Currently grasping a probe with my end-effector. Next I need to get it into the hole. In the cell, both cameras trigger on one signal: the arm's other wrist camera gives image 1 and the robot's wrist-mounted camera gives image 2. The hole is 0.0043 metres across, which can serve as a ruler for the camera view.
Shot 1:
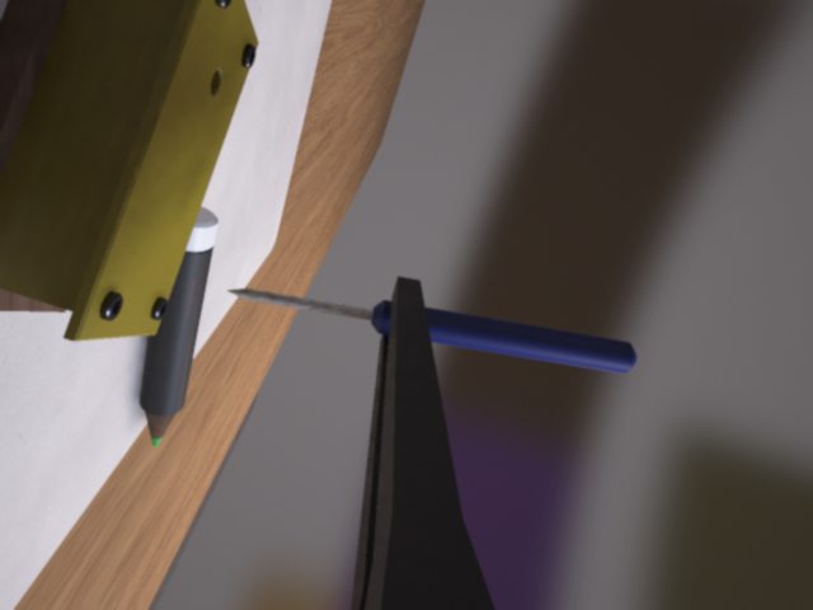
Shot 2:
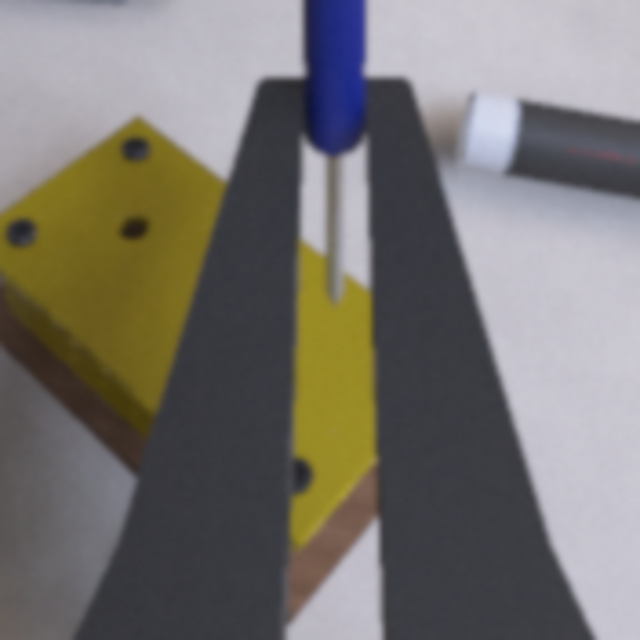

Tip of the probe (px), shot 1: x=227, y=290
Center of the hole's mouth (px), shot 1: x=216, y=82
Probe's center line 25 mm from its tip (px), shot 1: x=369, y=314
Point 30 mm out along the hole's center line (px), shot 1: x=383, y=141
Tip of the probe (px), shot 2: x=334, y=307
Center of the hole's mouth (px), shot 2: x=132, y=227
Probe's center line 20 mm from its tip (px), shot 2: x=334, y=185
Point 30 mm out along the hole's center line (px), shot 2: x=118, y=77
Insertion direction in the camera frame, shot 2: [-0.08, 0.69, 0.72]
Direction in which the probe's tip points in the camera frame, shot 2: [0.00, 0.79, 0.62]
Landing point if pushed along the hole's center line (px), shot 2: x=326, y=359
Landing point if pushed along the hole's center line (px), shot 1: x=156, y=267
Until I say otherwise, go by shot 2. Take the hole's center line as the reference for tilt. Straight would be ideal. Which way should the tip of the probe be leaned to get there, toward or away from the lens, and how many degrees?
Away from the lens, 8°
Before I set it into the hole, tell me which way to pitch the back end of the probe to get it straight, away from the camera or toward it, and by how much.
Toward the camera by 8°
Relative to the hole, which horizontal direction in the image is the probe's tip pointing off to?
Right
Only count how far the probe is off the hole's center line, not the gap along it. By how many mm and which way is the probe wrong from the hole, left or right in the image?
25.9 mm right
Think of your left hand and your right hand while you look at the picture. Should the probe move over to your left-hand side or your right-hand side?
It should move over to the left-hand side.
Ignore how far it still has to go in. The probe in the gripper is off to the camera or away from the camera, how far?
To the camera, 20.6 mm.
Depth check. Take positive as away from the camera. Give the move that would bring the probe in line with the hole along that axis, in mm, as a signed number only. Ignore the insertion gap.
+20.6
